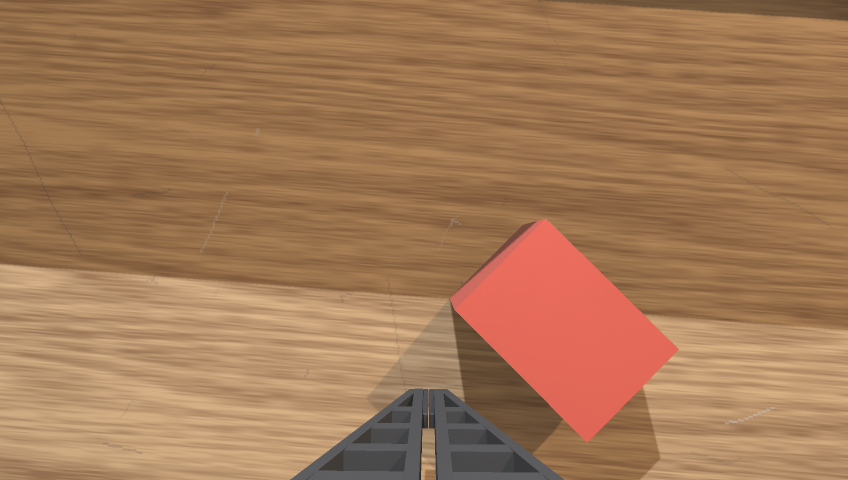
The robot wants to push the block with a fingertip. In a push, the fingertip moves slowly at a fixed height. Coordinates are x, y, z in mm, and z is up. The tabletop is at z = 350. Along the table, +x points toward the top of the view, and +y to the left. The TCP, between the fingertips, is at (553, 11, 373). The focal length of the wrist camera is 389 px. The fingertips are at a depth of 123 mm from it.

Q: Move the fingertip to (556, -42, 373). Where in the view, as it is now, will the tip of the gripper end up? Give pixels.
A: (597, 386)

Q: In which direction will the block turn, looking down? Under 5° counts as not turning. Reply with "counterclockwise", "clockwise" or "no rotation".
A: counterclockwise
